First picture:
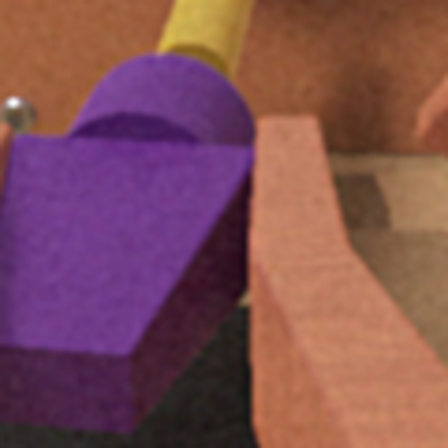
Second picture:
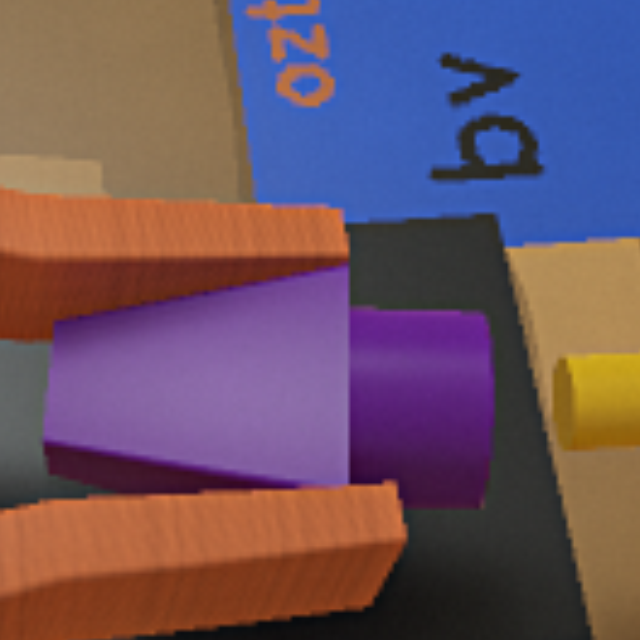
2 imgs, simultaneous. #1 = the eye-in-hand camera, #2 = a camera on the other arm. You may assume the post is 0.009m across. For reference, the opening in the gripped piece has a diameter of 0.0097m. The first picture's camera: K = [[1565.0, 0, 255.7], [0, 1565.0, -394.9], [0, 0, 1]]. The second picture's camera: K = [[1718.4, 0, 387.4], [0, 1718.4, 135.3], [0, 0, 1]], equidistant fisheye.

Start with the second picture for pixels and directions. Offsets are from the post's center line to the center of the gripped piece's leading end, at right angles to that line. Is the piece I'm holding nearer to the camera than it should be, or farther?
It's farther than it should be.
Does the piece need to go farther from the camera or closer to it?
Closer to the camera, by 3.1 mm.
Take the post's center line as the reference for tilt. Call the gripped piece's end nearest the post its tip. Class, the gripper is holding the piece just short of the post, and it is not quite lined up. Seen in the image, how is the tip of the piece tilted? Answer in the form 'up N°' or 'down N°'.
down 4°
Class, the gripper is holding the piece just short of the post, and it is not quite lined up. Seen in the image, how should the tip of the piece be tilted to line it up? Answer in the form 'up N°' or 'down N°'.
up 4°
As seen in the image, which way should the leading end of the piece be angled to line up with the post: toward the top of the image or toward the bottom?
top
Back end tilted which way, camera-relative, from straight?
Away from the camera.
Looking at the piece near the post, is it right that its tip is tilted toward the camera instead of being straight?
Yes
